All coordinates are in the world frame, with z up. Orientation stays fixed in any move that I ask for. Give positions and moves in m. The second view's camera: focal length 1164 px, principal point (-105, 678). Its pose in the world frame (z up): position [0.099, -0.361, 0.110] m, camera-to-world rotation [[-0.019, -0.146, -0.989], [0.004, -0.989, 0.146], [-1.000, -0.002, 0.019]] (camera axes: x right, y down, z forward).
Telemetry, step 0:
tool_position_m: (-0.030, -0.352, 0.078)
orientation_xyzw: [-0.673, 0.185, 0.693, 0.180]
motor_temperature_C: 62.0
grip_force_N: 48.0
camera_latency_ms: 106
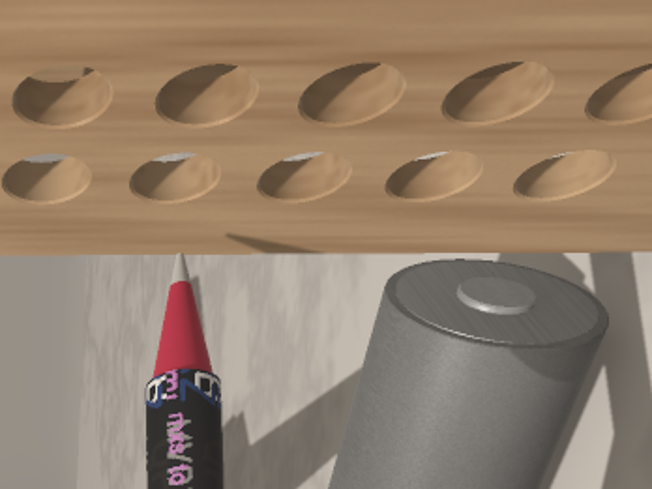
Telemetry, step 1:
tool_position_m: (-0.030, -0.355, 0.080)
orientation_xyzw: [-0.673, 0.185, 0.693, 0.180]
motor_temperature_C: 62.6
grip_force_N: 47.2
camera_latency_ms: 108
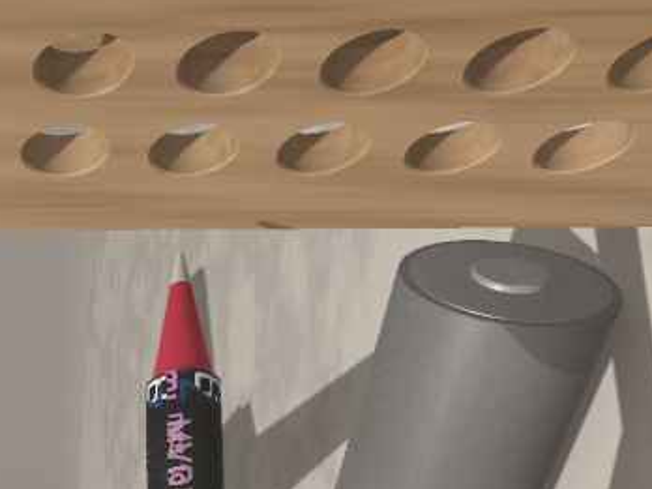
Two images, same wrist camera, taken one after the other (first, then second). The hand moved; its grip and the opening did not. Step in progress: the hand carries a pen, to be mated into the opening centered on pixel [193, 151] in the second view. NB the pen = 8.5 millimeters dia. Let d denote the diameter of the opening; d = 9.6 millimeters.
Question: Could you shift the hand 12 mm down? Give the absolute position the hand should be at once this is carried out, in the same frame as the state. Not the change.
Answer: (-0.030, -0.355, 0.068)

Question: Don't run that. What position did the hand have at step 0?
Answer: (-0.030, -0.352, 0.078)

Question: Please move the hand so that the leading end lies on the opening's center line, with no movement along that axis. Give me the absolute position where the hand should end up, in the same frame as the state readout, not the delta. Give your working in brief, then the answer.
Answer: Now at (-0.030, -0.355, 0.080)
Move by (0.009, 0.000, 0.000)
x: -0.030 + 0.009 = -0.021
y: -0.355 + 0.000 = -0.355
z: 0.080 + 0.000 = 0.080
So: (-0.021, -0.355, 0.080)
